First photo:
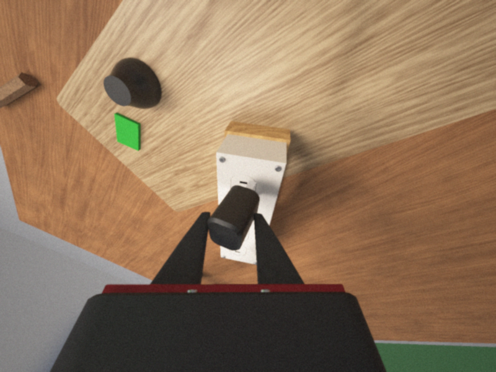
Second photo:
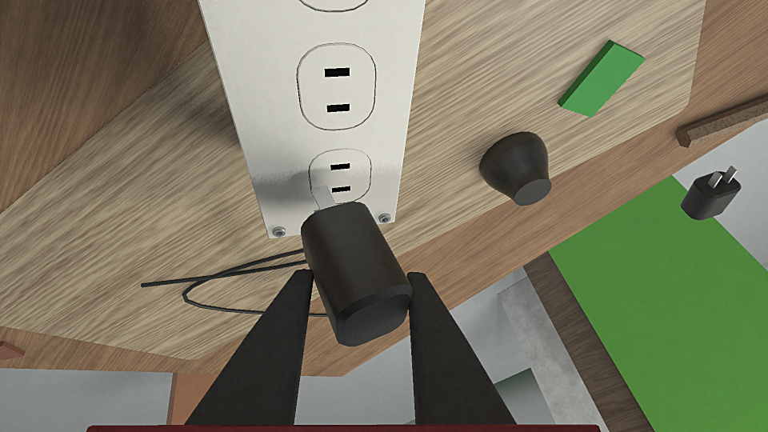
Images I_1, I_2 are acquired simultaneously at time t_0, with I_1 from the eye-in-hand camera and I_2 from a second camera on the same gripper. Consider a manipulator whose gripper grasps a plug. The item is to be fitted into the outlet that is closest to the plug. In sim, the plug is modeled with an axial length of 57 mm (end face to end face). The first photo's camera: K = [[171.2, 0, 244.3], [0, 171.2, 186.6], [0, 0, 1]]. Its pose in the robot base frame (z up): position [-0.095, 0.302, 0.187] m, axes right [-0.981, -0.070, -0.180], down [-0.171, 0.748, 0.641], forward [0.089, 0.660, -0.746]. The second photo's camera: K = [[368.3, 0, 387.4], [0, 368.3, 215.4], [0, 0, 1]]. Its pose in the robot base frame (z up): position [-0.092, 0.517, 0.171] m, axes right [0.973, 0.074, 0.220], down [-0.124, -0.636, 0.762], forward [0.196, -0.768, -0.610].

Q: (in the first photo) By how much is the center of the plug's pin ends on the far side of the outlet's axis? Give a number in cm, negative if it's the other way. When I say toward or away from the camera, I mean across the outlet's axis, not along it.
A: -0.72
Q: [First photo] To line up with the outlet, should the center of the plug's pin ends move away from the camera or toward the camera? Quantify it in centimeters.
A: away, 0.72 cm
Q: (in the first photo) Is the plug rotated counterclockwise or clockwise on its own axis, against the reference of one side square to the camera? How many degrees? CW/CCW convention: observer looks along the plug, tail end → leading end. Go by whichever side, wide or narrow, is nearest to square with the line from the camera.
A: counterclockwise, 17 deg
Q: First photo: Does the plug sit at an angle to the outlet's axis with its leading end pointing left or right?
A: right
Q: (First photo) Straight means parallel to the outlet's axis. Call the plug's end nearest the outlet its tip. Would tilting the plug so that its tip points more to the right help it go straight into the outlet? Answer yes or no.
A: no
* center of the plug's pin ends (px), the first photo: (252, 187)
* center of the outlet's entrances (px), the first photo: (243, 187)
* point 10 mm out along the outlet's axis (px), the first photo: (240, 194)
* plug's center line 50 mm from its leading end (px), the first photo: (227, 229)
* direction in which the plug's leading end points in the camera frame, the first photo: [0.38, -0.60, 0.70]
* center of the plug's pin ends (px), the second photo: (319, 198)
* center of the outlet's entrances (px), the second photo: (340, 178)
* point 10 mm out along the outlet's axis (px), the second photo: (344, 196)
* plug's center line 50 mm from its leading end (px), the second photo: (368, 303)
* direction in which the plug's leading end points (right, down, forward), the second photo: [-0.42, -0.71, 0.57]
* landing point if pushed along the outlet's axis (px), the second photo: (318, 191)
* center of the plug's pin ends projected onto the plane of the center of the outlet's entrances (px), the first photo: (253, 184)
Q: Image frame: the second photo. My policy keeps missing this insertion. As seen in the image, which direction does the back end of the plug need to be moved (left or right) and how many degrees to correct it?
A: Left, 12 degrees
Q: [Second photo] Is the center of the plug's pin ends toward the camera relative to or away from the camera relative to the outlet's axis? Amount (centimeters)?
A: away, 0.56 cm
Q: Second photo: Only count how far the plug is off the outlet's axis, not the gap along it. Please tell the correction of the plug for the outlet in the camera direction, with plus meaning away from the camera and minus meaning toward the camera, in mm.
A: -5.6 mm
